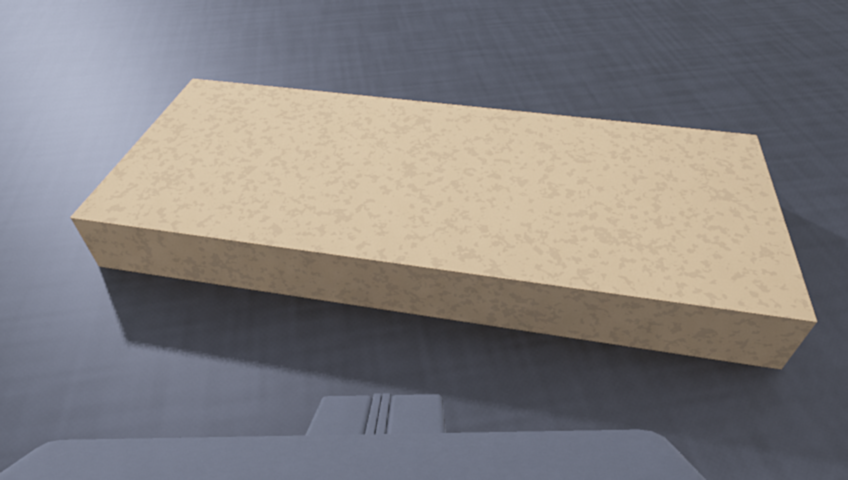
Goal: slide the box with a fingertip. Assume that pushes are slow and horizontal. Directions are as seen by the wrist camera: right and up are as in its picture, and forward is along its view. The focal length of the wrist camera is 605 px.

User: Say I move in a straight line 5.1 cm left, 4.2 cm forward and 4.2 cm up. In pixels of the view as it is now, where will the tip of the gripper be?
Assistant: (227, 240)

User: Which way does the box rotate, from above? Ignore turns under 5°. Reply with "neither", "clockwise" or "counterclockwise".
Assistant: clockwise

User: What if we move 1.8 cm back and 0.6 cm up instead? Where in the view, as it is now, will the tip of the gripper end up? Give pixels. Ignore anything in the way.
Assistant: (376, 406)
